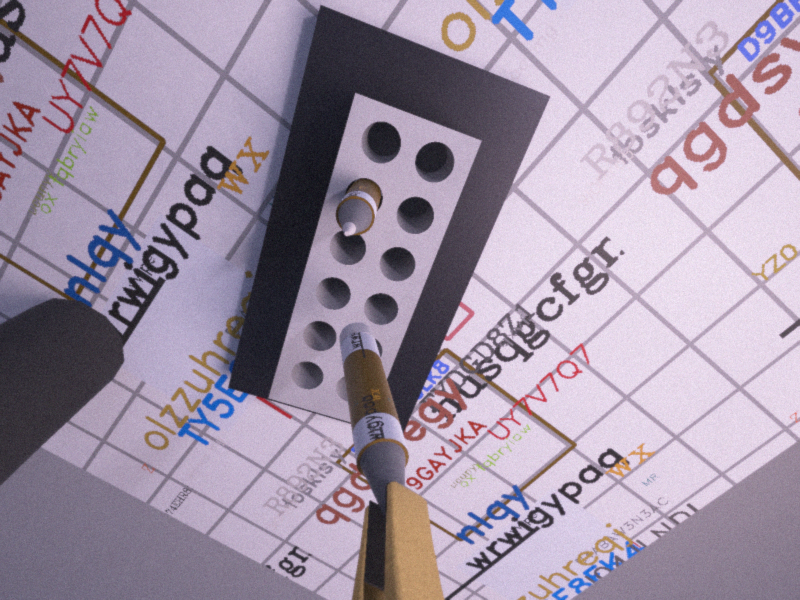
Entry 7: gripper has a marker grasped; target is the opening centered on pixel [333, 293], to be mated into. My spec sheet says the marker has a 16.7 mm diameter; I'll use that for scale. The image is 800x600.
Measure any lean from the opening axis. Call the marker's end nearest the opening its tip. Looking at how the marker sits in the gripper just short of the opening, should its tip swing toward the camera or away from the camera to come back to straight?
Its tip should swing 3° toward the camera.
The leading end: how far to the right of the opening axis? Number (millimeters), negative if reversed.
17.9
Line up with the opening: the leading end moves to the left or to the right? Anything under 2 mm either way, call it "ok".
Left
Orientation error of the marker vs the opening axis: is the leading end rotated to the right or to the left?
Left
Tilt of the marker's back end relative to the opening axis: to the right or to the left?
Right
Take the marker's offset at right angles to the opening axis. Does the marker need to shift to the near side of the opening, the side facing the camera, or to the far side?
near
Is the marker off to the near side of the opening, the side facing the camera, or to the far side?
far
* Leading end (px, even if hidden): (356, 337)
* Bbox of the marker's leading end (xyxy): [341, 323, 371, 350]
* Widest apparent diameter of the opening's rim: 35 px
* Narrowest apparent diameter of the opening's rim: 32 px
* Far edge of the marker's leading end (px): (352, 350)
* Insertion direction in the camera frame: [0.02, -0.39, 0.92]
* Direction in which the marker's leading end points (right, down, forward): [-0.17, -0.38, 0.91]
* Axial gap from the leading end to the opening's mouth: 40.4 mm
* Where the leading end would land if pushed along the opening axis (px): (363, 305)
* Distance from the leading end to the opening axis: 18.0 mm
